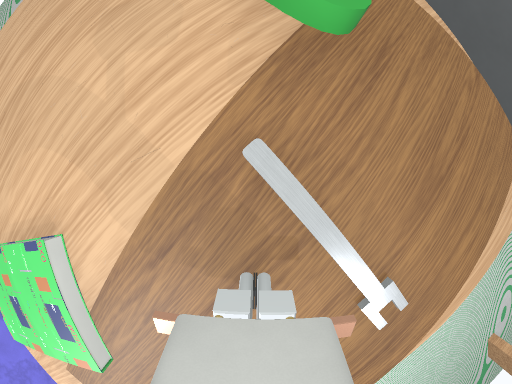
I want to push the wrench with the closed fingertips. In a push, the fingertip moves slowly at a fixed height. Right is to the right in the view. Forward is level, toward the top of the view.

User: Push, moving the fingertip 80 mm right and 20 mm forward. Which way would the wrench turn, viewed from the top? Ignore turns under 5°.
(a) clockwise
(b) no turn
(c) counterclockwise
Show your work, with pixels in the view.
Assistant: The push goes from [255, 281] to [369, 249].
In the view, it goes mostly right.
The center of mass is at [344, 254].
The push's line passes through the center of mass.
Pushing right, through the center of mass, slides it with almost no turn.
Answer: b
